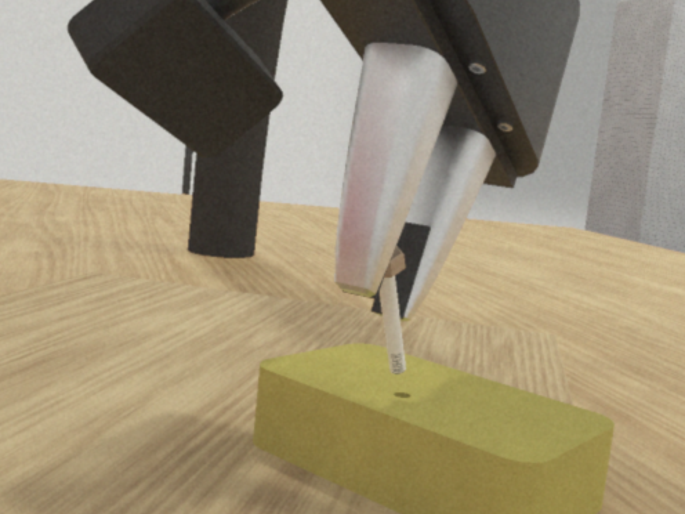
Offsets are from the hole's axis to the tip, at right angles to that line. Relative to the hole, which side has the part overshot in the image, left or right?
Left

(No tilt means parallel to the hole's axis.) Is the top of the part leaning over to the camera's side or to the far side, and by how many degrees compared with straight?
To the camera's side, 23 degrees.

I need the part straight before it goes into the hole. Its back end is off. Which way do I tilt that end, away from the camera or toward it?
Away from the camera.

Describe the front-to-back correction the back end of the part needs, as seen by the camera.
Leaning away from the camera

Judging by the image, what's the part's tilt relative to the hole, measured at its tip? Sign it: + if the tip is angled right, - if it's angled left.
11°

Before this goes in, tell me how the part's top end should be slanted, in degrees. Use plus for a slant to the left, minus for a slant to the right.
-11°

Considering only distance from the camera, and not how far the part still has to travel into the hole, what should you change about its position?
Move it farther from the camera
